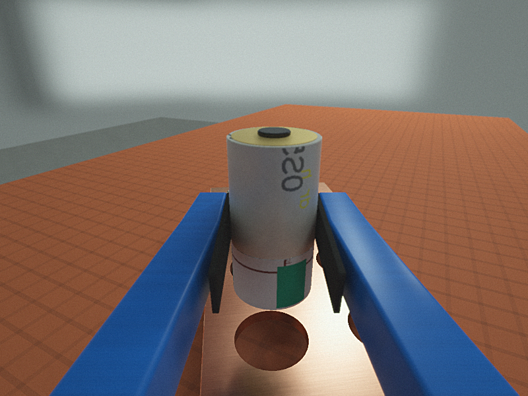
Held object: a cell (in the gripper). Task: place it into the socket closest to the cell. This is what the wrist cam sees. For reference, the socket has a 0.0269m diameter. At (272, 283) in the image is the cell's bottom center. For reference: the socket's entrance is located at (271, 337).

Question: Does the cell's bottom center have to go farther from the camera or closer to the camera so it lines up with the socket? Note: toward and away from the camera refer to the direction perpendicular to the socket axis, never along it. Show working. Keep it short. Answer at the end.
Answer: Bottom at (272, 283), socket at (271, 337)
Gap along the axis ≈ 23.2 mm
Pushed straight in, it lands at (271, 334)
Its miss has a component of 3.0 px farther from the camera
Scale that way ≈ 2.2 px/mm
Offset = 3.0 / 2.2 = 1.4 mm
=> closer

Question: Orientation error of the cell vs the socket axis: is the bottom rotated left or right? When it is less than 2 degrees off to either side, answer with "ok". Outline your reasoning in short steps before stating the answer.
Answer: Bottom at (272, 283)
50 mm back along its center line: (274, 134)
If it were straight, that would be at (274, 134)
The difference has a component of 0.0 px left
At about 3.66 px/mm, that's 0.0 / 3.66 = 0.0 mm
Its rear end leans asin(0.0 / 50) = 0° that way
=> ok
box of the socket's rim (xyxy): [234, 310, 308, 370]
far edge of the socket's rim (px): (271, 310)
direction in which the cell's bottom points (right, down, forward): [0.00, 0.92, 0.40]
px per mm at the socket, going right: 2.8
